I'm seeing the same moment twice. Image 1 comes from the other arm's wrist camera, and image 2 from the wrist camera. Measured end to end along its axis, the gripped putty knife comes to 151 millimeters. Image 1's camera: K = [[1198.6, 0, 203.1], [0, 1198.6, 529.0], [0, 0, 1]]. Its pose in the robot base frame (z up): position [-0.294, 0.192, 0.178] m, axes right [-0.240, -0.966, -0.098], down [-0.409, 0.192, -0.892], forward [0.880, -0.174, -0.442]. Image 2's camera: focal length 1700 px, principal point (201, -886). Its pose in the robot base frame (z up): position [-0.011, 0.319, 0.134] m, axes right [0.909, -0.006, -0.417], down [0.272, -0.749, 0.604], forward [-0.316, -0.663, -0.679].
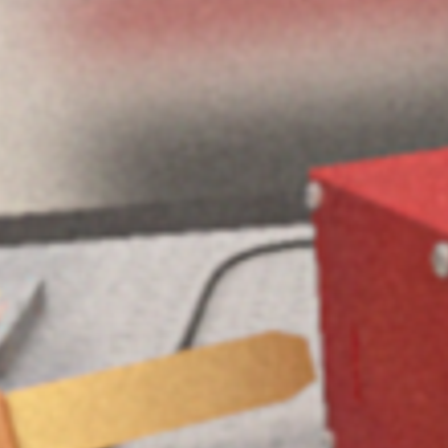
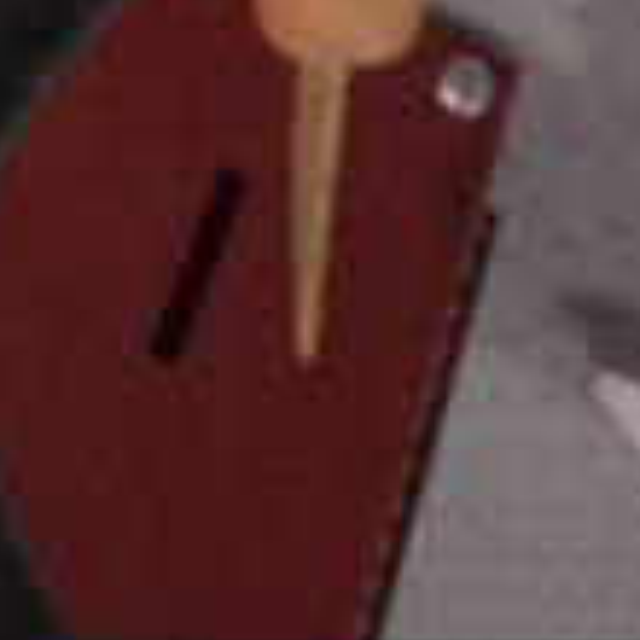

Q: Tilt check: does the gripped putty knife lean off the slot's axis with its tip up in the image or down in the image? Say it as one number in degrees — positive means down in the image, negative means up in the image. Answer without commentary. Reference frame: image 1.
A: -3.3
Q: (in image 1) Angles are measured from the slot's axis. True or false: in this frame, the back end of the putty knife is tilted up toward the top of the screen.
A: False
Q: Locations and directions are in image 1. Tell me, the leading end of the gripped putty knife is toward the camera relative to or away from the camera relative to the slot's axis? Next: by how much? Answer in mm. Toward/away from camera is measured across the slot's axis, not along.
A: away, 10.9 mm
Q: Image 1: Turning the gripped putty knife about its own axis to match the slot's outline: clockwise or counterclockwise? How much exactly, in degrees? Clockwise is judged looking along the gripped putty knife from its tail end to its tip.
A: clockwise, 24.7°
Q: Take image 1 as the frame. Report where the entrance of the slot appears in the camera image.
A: (355, 362)
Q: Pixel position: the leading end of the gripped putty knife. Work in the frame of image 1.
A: (312, 357)
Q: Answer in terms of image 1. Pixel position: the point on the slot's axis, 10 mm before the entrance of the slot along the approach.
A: (316, 369)
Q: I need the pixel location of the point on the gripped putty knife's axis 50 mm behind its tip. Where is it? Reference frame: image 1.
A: (115, 406)
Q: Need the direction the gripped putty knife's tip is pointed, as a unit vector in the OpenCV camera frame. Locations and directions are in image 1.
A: [0.95, -0.25, 0.17]
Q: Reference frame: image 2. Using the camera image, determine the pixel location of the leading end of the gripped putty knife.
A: (299, 282)
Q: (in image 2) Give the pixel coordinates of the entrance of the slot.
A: (200, 261)
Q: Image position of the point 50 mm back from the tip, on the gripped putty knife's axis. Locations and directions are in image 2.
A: (319, 72)
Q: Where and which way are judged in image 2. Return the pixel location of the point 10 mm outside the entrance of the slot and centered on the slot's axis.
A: (198, 232)
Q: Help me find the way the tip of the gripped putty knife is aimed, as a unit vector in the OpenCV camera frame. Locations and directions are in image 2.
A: [0.00, 0.79, 0.61]
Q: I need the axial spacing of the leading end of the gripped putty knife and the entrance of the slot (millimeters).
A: 7.0 mm
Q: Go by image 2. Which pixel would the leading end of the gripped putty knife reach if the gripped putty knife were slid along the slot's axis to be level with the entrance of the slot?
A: (298, 301)
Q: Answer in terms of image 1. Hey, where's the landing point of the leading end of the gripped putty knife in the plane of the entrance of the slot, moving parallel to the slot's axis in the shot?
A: (339, 352)
